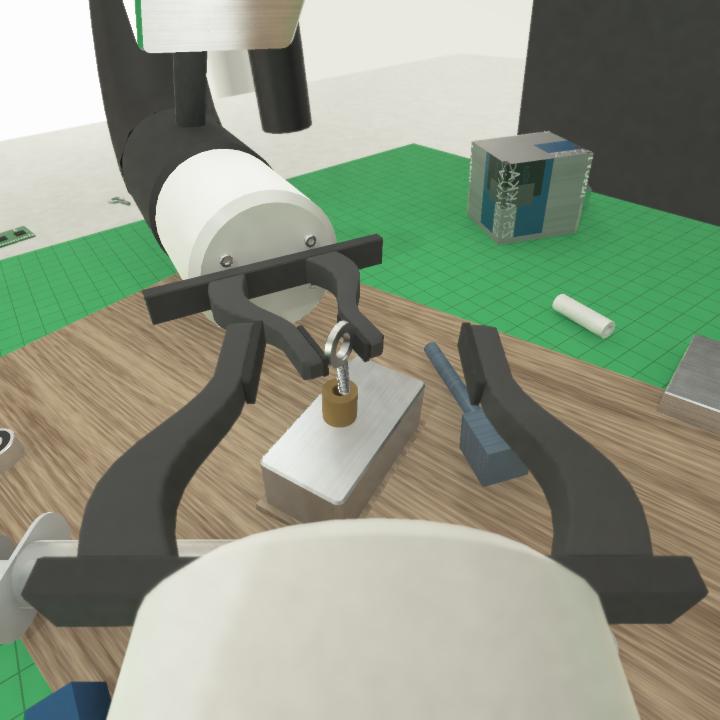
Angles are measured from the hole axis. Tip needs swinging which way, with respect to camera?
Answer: Toward the camera.
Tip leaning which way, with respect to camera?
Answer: Away from the camera.
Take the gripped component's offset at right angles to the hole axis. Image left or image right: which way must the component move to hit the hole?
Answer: Image left
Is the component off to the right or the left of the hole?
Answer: It's off to the right.
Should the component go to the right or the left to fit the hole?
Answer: It should go to the left.
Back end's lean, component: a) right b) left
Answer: b
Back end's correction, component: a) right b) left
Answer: a
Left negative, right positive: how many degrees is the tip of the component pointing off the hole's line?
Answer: 5°
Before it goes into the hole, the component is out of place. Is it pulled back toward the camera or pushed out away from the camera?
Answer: Pulled back
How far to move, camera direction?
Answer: 3 mm away from the camera.
